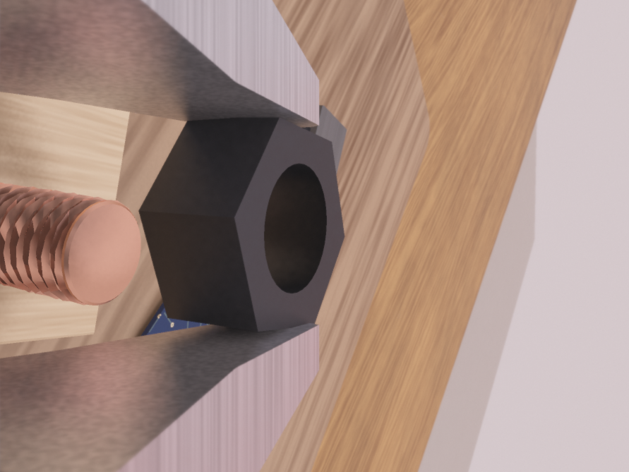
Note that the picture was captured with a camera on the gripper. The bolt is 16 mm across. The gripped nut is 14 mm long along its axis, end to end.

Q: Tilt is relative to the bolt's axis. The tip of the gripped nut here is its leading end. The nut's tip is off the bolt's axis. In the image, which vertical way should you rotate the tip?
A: Up

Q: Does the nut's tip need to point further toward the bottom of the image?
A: No

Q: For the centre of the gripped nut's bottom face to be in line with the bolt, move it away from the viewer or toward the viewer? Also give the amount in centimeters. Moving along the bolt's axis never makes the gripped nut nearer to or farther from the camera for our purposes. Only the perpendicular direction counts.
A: 0.0 cm

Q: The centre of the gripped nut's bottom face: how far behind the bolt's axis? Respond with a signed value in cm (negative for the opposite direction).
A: 0.0

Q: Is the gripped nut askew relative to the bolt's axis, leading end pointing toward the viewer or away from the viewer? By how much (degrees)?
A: 2 degrees away
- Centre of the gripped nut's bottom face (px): (210, 222)
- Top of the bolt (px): (107, 253)
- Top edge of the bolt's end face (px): (117, 204)
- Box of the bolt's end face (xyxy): [68, 204, 140, 302]
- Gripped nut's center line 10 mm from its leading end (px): (273, 226)
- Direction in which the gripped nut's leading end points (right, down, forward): [-0.91, -0.06, 0.40]
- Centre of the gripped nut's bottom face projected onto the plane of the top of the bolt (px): (117, 206)
